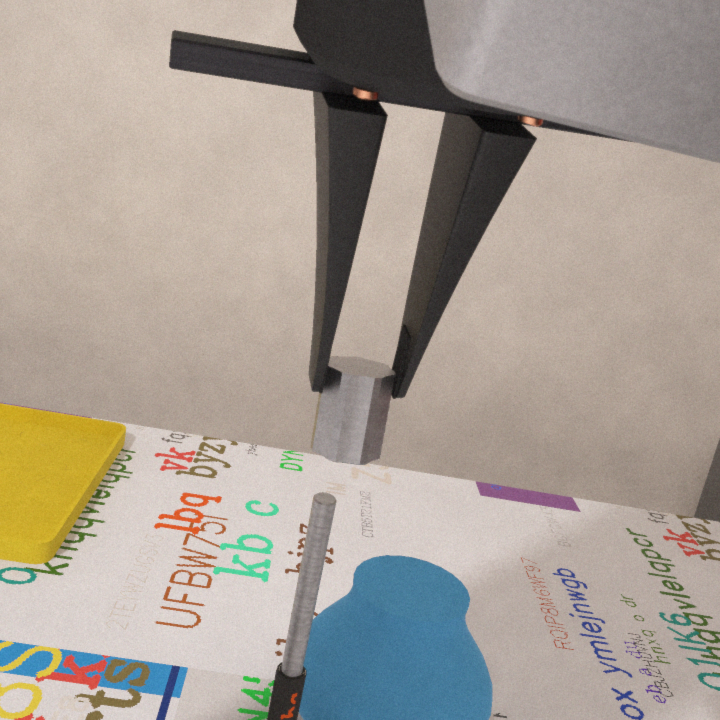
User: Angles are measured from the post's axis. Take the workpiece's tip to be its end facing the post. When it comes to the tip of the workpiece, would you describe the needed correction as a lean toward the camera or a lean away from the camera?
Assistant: Away
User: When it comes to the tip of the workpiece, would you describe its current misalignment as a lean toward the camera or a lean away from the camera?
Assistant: Toward
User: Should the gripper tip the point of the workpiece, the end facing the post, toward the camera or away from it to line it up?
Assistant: Away from it
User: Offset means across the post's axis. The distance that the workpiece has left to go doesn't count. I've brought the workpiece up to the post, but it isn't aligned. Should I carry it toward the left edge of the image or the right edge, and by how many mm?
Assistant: The left edge, 3 mm
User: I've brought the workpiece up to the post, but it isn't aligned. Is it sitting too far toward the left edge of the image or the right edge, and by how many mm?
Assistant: The right edge, 3 mm
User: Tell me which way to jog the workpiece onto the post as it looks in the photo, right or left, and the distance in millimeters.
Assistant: Left, 3 millimeters
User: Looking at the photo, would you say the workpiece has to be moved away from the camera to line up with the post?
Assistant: Yes
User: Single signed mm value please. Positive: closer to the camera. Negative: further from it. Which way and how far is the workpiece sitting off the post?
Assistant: 2
